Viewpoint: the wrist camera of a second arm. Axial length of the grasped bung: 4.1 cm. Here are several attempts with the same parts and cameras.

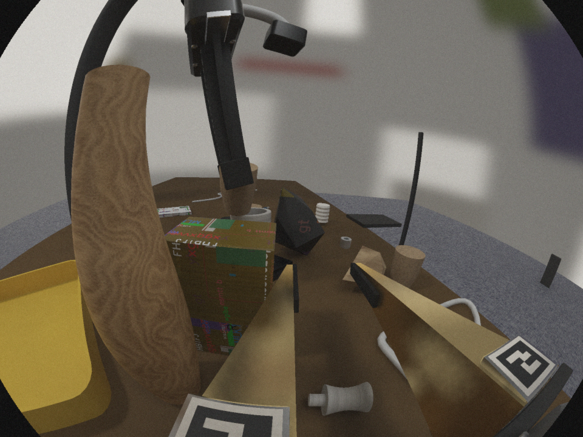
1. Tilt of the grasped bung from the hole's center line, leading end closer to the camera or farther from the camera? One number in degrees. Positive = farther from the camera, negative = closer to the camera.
18
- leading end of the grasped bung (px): (237,209)
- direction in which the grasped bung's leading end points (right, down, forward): [-0.13, 0.86, 0.50]
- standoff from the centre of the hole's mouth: 3.8 mm

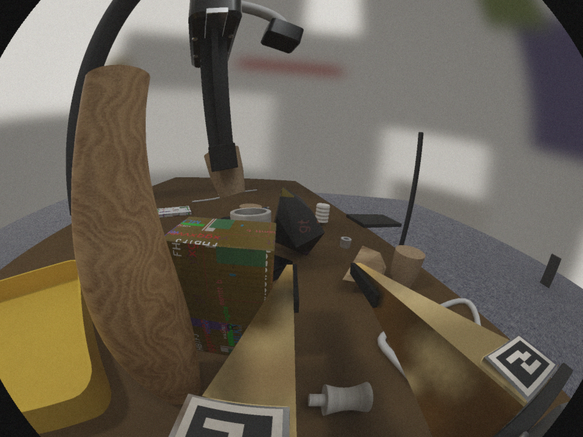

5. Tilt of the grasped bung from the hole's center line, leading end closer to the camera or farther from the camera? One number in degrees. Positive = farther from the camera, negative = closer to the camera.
-6
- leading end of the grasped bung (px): (232,194)
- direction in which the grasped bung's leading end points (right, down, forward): [0.25, 0.95, 0.18]
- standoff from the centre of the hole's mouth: 17.6 mm

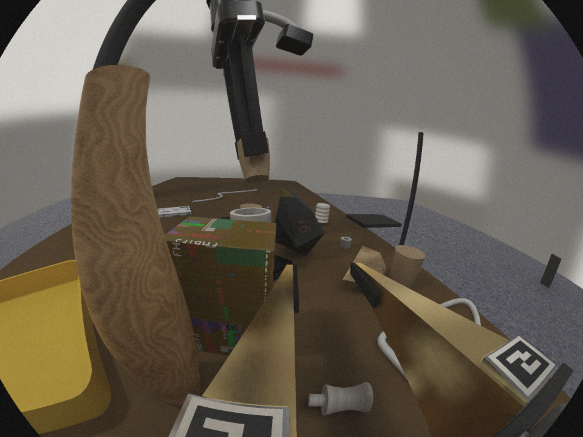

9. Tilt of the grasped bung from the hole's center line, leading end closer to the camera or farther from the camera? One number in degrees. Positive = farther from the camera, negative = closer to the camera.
-22
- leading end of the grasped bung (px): (257,179)
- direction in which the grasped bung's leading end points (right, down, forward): [0.16, 0.98, -0.12]
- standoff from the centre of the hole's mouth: 30.3 mm

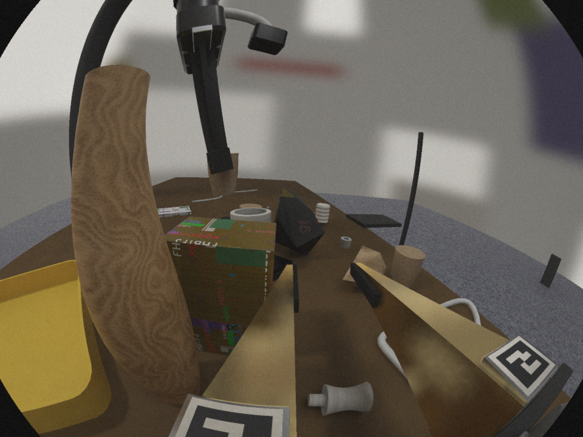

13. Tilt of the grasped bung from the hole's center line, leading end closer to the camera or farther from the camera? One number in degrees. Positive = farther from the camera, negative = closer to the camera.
5
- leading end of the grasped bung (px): (224,193)
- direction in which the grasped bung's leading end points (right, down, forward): [-0.02, 0.95, 0.32]
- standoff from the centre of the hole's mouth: 16.3 mm

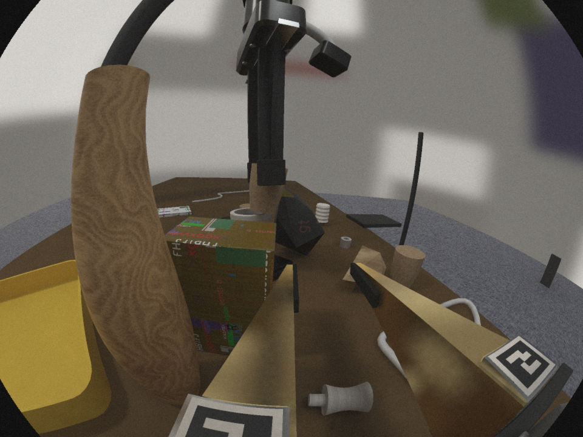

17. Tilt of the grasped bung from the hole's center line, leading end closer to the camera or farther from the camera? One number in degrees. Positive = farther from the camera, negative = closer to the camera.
-2
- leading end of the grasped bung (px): (262,211)
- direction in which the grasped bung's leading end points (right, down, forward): [-0.16, 0.97, 0.16]
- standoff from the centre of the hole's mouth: 2.3 mm

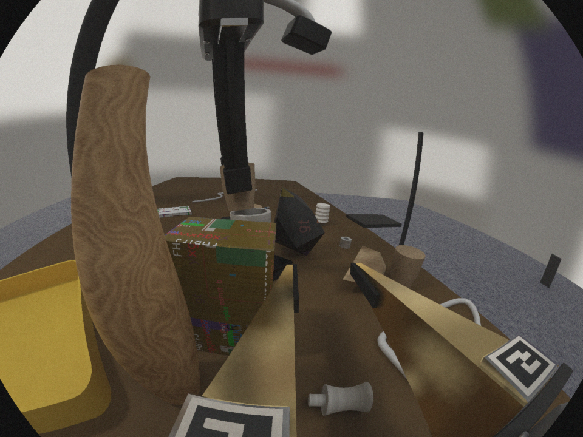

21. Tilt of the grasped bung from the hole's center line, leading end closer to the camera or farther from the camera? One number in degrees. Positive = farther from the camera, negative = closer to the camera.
-7
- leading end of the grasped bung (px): (241,209)
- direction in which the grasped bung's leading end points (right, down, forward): [0.09, 0.99, 0.13]
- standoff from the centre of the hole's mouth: 3.5 mm

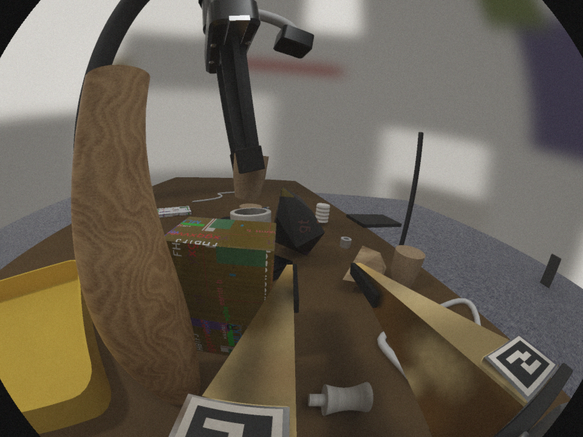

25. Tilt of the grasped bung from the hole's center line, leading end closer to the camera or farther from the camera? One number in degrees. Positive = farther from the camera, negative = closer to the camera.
4
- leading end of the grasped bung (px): (247,197)
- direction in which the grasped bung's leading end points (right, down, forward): [-0.14, 0.95, 0.27]
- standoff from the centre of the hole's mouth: 13.5 mm

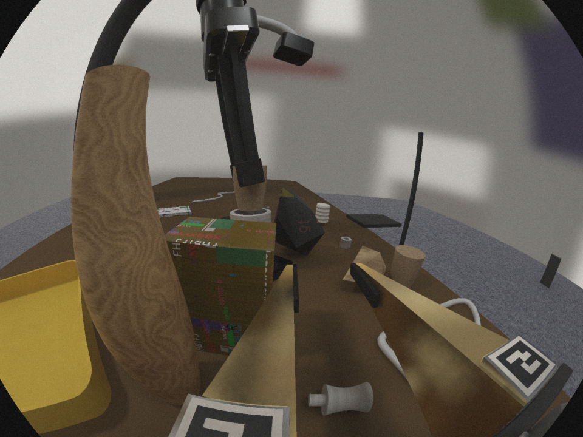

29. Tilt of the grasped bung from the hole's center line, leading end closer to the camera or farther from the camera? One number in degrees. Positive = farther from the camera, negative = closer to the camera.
0
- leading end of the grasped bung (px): (250,208)
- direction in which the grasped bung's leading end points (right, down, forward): [-0.01, 0.97, 0.23]
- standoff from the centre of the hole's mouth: 2.6 mm
